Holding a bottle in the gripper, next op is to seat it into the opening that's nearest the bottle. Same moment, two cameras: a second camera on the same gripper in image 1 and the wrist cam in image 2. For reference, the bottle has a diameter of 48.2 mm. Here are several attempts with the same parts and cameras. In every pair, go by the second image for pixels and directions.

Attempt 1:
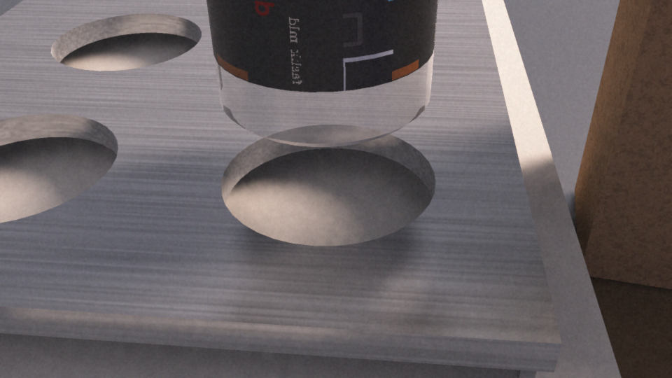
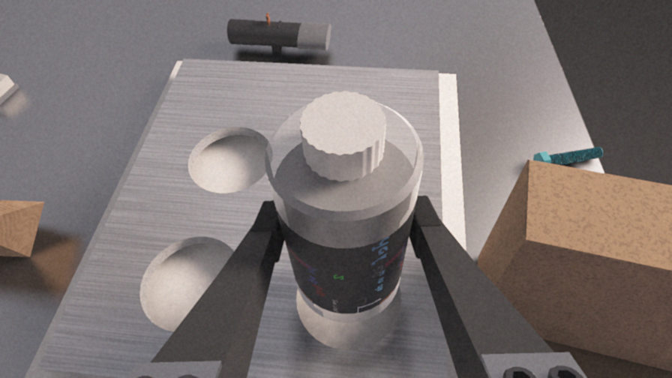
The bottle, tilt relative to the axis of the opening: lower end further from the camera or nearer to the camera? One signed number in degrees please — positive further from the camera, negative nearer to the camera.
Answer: 0
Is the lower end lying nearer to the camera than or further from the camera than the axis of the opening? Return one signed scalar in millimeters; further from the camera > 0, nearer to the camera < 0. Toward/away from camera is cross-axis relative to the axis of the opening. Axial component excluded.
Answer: 3.5
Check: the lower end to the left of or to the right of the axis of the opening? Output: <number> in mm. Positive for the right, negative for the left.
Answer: -0.2
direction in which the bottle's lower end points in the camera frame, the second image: [0.04, 0.57, 0.82]

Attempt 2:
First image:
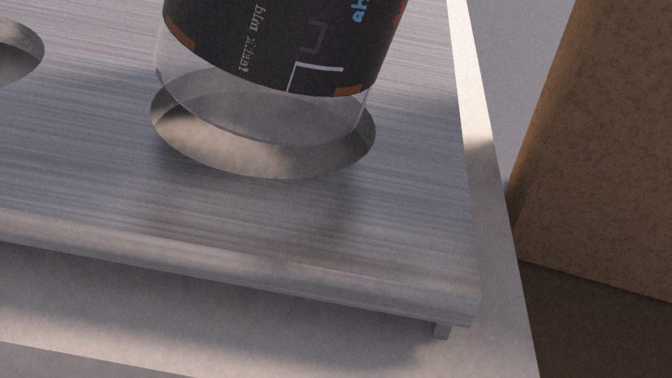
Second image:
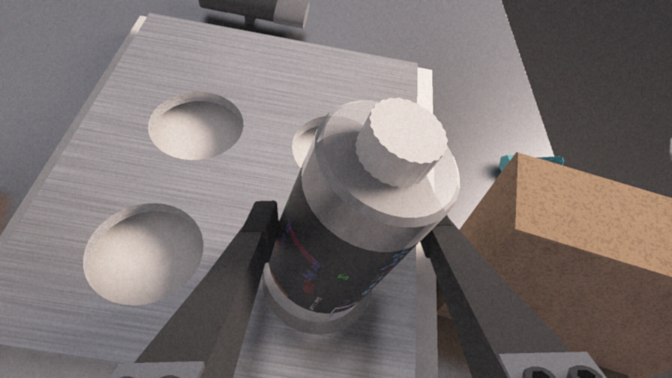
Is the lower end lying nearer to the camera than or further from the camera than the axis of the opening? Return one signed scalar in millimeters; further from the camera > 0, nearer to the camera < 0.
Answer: 0.6
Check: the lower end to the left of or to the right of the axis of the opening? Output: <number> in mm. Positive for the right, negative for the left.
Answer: -2.5
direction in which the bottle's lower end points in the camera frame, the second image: [-0.30, 0.54, 0.78]

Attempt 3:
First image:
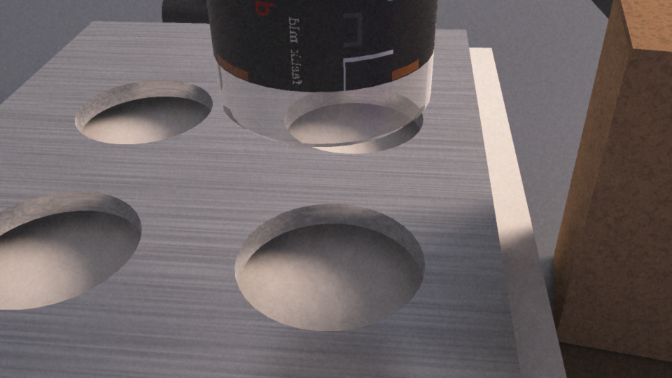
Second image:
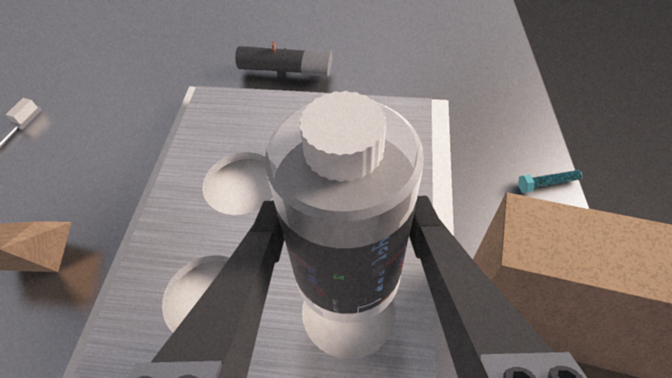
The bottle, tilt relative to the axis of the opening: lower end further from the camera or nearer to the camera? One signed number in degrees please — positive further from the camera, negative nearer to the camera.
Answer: 0
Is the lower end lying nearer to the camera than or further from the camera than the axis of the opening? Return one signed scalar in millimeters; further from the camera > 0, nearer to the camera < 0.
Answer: 0.0
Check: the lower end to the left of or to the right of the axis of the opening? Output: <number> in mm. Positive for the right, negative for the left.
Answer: 0.0
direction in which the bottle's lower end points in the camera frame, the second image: [0.04, 0.57, 0.82]

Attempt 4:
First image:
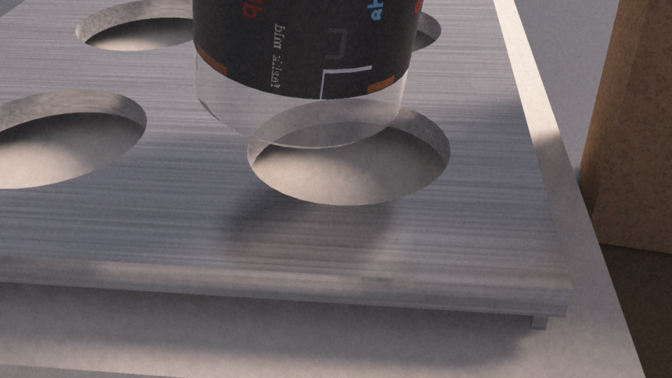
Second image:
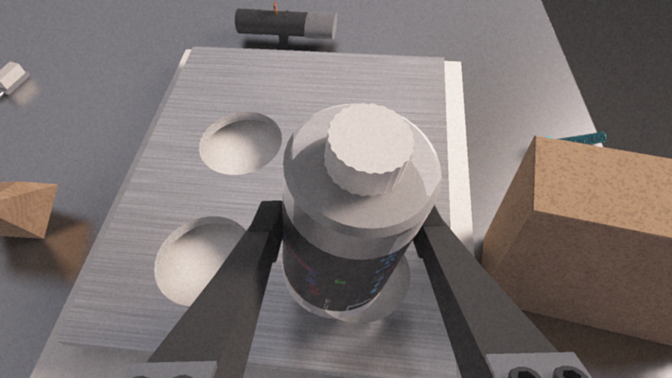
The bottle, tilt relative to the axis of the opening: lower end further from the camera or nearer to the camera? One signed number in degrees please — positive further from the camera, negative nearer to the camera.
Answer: 4
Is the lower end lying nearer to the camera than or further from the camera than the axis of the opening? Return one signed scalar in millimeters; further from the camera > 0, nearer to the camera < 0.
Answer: -5.3
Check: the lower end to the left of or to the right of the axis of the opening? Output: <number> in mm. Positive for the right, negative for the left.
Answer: -12.0
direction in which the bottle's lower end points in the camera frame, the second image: [-0.10, 0.51, 0.86]

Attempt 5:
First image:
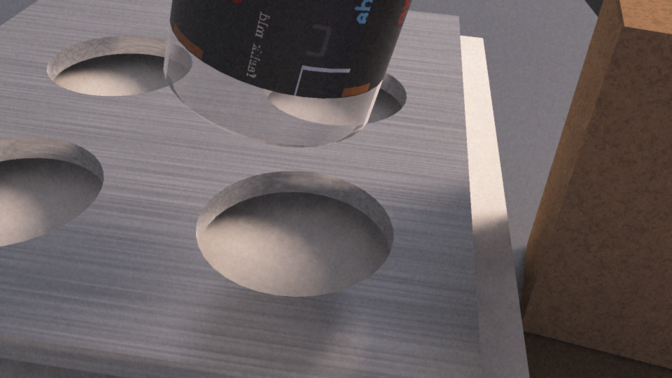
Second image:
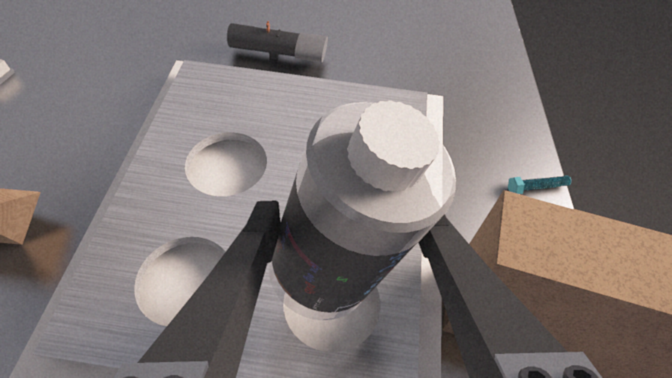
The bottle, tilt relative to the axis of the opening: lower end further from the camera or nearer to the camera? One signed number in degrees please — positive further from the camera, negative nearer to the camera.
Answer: 1
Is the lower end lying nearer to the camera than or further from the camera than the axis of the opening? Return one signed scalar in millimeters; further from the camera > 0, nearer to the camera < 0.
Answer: 0.7
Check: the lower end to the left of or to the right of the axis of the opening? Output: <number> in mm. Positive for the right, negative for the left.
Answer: -7.7
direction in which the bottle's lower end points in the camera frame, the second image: [-0.25, 0.53, 0.81]
